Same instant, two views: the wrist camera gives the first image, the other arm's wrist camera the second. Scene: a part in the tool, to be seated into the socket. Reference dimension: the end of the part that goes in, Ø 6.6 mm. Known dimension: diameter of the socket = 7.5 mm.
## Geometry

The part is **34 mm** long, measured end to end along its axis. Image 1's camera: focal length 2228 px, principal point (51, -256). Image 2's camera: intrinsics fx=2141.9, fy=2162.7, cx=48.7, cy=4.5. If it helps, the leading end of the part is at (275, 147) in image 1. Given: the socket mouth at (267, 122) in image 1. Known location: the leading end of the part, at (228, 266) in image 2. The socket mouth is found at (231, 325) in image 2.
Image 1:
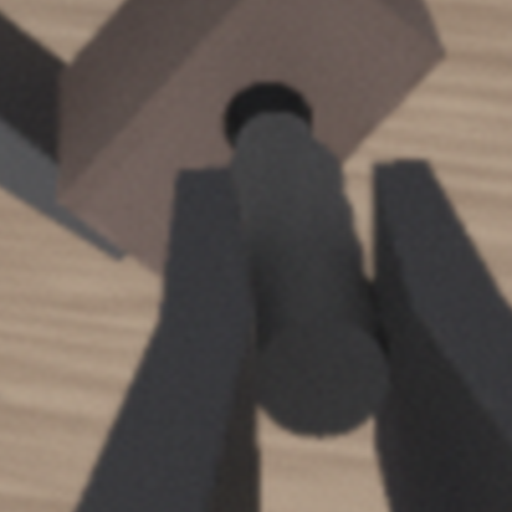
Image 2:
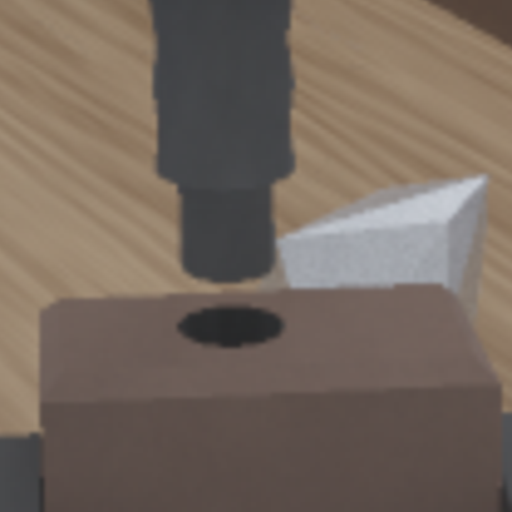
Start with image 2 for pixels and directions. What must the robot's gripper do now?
It's lined up and straight, so guide it straight in.
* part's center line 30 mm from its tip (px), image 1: (314, 346)
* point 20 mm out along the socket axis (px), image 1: (290, 242)
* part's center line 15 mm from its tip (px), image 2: (222, 56)
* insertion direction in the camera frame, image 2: [0.04, 0.97, 0.24]
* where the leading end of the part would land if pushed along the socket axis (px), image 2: (229, 324)
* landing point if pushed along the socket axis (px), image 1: (270, 123)
